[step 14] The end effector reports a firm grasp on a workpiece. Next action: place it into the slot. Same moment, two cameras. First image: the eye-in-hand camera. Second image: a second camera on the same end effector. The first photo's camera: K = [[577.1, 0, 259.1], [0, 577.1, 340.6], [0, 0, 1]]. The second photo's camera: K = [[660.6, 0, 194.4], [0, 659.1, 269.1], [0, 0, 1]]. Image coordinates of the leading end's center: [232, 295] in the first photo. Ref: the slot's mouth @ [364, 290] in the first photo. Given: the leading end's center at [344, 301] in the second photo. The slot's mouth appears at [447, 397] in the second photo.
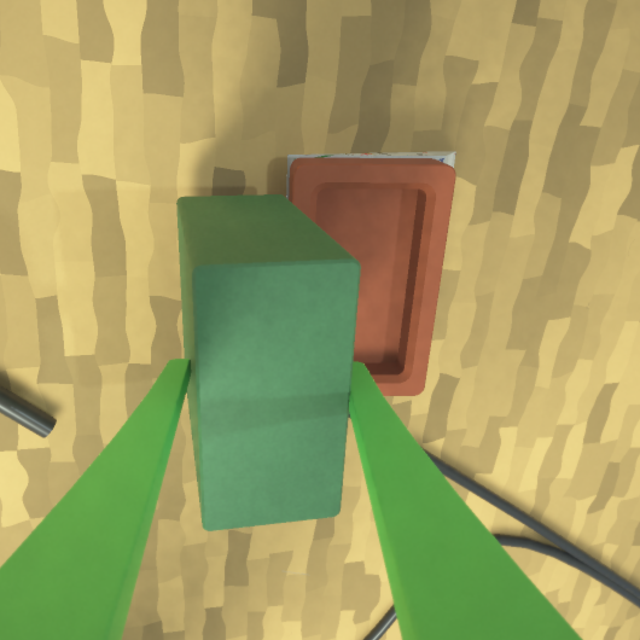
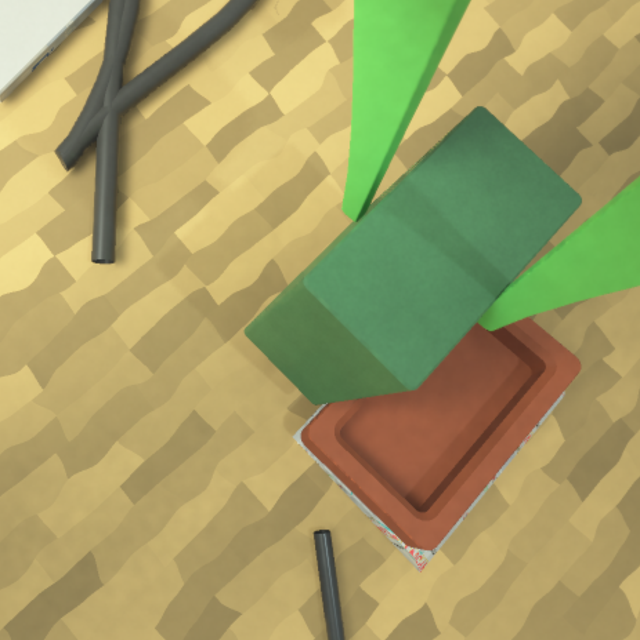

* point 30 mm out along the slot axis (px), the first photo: [388, 332]
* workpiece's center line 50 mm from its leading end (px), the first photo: [263, 376]
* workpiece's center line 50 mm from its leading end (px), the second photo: [421, 255]
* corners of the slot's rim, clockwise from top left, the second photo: [466, 291], [552, 364], [425, 516], [338, 432]
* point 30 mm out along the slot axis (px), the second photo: [494, 378]
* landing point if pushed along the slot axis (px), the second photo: [342, 304]
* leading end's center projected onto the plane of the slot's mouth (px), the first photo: [232, 291]
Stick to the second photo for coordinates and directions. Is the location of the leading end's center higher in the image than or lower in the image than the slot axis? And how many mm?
higher, 27.1 mm
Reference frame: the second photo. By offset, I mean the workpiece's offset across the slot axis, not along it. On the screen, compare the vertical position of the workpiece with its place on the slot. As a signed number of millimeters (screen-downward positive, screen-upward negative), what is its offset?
-27.1 mm
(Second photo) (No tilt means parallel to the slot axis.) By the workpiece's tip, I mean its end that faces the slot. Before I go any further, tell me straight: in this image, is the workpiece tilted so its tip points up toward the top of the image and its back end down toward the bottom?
Yes
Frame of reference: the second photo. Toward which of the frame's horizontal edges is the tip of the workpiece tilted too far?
Toward the top edge
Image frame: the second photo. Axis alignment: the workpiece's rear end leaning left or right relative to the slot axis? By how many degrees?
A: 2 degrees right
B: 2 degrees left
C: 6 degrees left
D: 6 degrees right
D
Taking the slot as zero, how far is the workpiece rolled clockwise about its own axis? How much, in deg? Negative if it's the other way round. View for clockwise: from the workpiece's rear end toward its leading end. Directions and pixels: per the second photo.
0
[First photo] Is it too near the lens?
Yes
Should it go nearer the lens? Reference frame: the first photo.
No
